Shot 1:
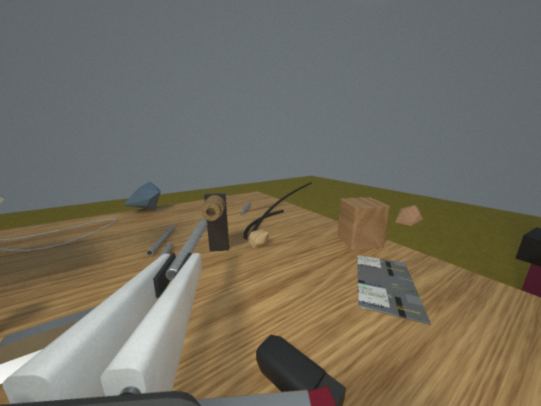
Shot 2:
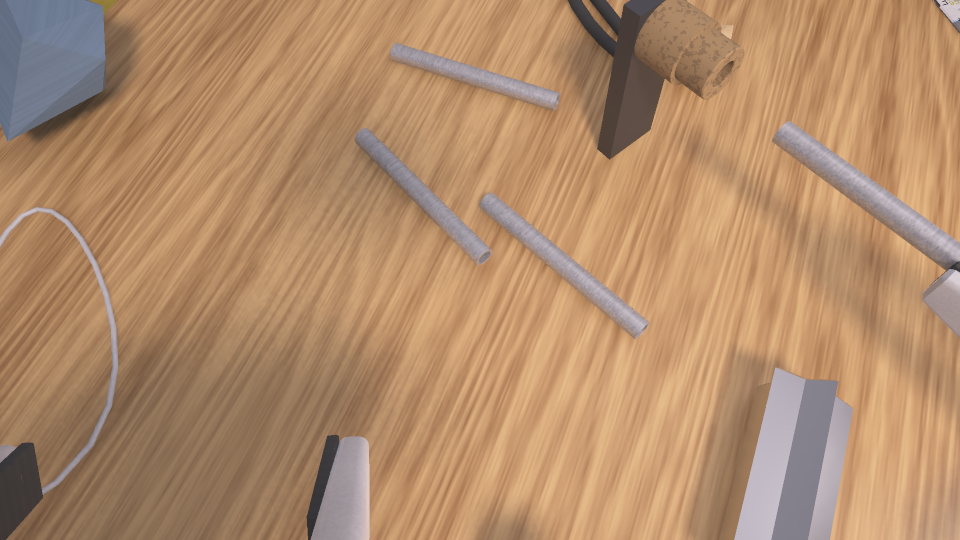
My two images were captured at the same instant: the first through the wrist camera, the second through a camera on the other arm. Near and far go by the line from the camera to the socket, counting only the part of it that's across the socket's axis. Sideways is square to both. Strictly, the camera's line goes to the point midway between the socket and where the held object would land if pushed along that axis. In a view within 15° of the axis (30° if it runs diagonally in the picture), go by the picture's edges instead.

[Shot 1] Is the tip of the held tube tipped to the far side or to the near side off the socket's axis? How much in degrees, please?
0°

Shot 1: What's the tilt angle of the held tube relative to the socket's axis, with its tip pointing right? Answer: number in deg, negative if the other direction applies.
0

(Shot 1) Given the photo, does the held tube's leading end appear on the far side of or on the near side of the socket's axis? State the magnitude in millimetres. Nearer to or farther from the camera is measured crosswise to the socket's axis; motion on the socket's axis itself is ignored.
far side, 3.7 mm

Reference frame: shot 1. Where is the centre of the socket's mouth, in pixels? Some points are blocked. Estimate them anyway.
[210, 212]

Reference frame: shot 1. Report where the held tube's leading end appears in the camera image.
[203, 224]

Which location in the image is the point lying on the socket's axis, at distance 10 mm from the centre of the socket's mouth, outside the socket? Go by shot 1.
[208, 215]

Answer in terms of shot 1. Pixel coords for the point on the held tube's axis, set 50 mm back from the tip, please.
[187, 250]

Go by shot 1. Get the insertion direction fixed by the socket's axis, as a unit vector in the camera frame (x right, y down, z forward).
[-0.08, -0.27, 0.96]

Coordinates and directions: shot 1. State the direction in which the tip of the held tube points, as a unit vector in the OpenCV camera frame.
[-0.08, -0.27, 0.96]

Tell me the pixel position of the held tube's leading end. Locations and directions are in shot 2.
[781, 131]

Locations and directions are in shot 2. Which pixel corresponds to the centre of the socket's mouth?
[723, 74]

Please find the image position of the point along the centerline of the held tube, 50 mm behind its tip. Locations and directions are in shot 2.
[921, 234]

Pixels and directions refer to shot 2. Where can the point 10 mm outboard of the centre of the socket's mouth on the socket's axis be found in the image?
[747, 92]

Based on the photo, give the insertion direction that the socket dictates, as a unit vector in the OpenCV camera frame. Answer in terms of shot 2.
[-0.64, -0.67, 0.39]

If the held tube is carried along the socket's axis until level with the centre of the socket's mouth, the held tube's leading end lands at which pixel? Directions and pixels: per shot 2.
[716, 84]

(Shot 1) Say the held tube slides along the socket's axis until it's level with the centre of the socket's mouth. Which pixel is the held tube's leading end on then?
[208, 215]
